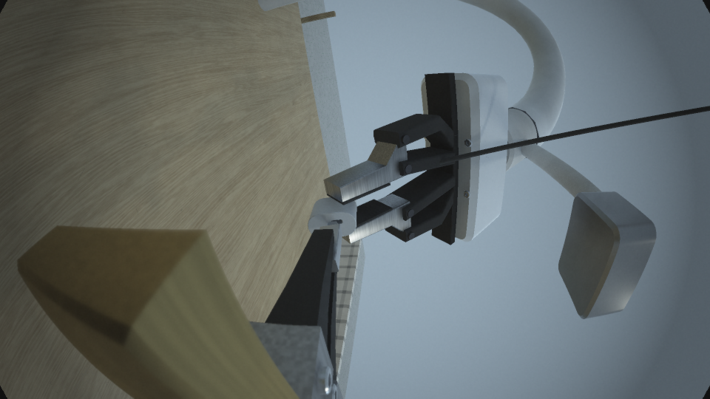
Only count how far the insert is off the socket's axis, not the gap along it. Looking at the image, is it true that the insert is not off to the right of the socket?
Yes
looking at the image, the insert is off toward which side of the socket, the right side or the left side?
the left side
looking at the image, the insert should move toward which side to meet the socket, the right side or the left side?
the right side
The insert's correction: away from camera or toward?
Toward the camera.
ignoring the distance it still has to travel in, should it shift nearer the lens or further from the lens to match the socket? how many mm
nearer the lens, 1 mm
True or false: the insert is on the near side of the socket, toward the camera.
False
